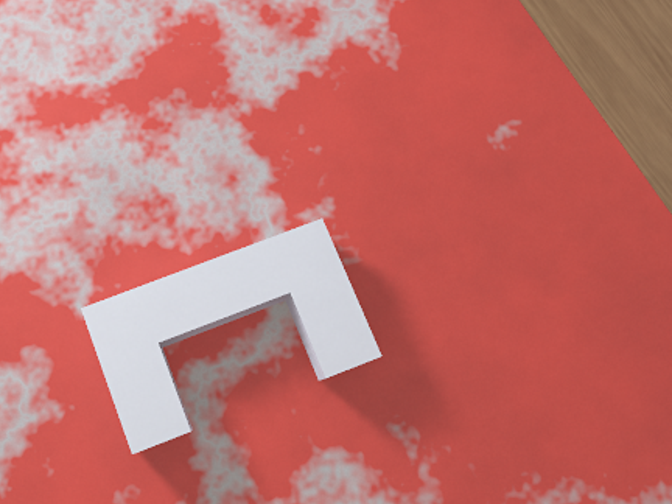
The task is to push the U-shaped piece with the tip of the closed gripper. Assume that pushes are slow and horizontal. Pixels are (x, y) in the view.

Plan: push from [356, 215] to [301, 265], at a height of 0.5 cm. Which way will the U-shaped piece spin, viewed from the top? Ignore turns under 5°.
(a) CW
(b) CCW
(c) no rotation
c
